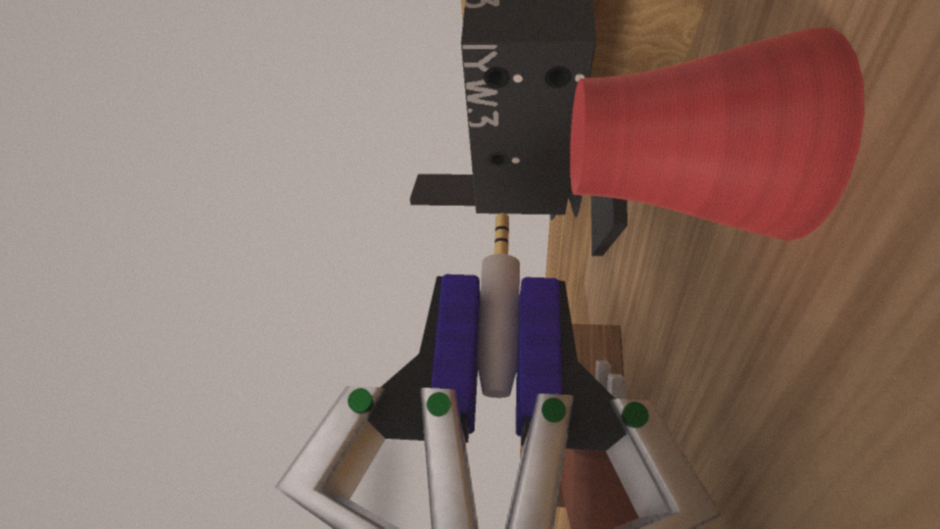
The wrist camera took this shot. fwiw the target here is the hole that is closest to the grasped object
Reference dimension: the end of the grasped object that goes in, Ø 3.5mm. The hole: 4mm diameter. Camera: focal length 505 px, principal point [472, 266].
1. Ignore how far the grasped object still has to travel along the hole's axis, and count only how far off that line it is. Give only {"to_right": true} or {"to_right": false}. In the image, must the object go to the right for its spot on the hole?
{"to_right": false}
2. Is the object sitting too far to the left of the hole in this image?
No
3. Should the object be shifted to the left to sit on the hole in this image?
Yes
